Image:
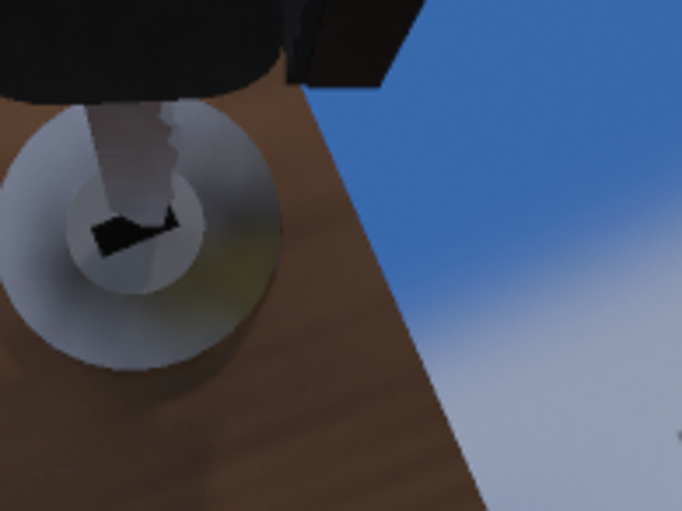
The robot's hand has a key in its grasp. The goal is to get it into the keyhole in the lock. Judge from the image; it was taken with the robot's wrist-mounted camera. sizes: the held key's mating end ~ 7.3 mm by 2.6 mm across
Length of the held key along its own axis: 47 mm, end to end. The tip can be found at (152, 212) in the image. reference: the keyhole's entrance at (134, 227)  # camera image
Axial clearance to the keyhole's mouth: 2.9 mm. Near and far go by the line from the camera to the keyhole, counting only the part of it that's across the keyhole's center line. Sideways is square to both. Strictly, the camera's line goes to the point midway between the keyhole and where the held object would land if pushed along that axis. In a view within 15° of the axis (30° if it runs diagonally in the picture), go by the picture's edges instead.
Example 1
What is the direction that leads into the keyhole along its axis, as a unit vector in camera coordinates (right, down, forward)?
[0.19, 0.17, 0.97]

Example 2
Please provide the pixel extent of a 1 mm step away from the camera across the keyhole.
10.0

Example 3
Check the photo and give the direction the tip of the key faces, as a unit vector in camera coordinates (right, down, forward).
[0.18, 0.42, 0.89]

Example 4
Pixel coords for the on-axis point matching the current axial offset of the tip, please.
(131, 219)

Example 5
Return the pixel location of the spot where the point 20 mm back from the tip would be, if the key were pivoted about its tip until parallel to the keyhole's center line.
(127, 150)

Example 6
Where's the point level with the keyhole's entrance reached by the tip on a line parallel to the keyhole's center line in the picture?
(156, 220)

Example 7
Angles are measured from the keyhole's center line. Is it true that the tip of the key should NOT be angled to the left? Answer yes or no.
yes

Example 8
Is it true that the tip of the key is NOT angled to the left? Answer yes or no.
no

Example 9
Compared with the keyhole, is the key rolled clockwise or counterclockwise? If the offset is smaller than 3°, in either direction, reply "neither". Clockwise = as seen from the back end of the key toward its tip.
Clockwise

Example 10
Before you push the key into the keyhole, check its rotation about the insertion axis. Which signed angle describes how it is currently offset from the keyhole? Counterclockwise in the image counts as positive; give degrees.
-22°

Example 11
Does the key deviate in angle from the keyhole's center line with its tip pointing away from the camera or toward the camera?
Toward

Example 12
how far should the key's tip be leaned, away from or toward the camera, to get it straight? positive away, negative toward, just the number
+14°

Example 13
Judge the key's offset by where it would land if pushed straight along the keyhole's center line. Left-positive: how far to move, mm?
2.1 mm

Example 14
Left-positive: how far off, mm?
-2.1 mm

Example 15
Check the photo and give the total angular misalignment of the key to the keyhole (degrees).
15
